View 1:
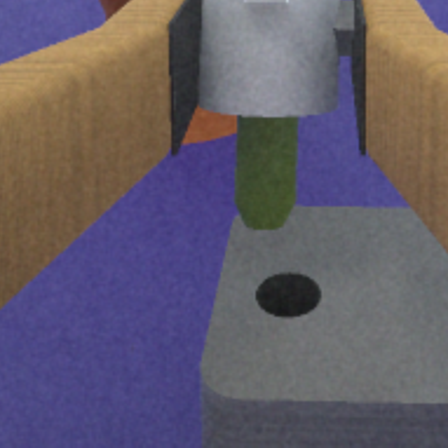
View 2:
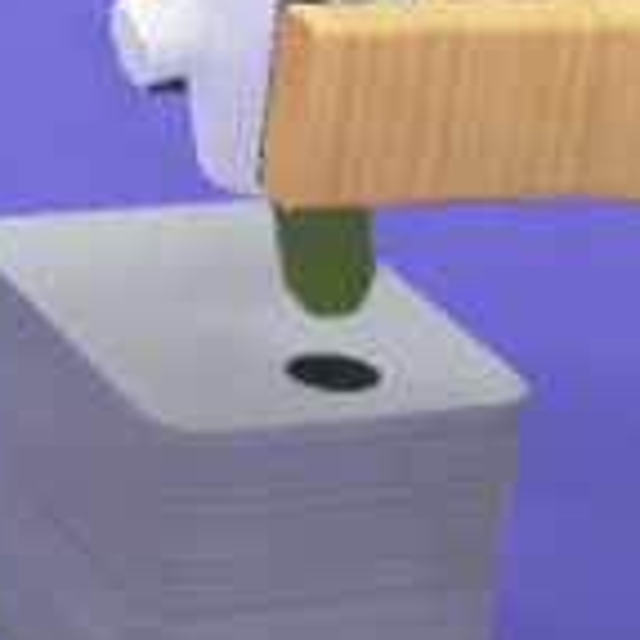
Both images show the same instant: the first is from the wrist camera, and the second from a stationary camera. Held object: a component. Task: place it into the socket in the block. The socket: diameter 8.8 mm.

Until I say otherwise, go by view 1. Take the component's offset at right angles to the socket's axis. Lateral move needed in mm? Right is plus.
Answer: 3 mm
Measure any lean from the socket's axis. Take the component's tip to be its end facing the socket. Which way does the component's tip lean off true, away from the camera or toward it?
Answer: Toward
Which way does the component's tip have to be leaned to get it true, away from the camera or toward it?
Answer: Away
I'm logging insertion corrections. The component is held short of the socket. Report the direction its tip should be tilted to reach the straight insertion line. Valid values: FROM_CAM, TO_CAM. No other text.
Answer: FROM_CAM
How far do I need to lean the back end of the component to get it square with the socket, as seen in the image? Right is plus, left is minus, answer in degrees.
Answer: -2°
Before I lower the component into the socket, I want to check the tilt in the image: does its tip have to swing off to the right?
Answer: Yes
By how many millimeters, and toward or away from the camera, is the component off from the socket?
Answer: 3 mm away from the camera.
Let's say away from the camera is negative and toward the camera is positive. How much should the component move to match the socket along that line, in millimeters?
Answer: +3 mm
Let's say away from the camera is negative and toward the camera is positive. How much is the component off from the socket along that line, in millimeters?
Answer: -3 mm
